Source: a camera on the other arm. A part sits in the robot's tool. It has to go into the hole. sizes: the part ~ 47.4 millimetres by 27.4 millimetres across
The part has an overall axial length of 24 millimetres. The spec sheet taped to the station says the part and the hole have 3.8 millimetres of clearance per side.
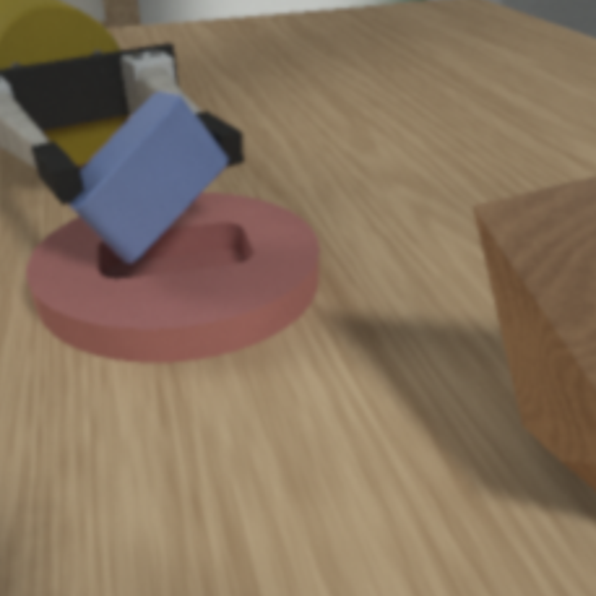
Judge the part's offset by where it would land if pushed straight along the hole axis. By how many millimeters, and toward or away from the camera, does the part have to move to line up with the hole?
5 mm away from the camera.
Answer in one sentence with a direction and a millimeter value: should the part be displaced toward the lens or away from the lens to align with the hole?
It should be displaced 5 mm away from the lens.
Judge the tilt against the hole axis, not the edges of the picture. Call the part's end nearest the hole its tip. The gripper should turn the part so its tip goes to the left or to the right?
So the tip goes to the left.
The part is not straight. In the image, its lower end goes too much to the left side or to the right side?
right
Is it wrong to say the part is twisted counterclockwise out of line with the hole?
No
